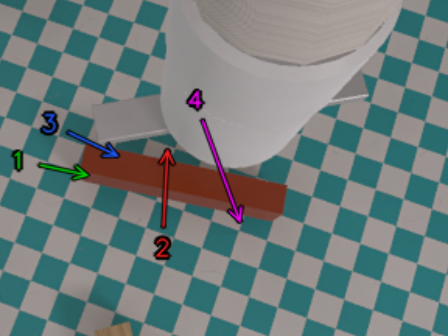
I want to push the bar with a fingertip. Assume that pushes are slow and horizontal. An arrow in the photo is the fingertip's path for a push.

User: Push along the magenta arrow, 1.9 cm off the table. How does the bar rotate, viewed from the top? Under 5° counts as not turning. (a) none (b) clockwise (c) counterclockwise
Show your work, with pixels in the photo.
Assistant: The push goes from (202, 120) to (239, 220).
In the photo, it goes mostly down.
The center of mass is at (181, 183).
The push's line passes right of the center of mass.
Pushing down, right of the center of mass, turns it clockwise.
Answer: b
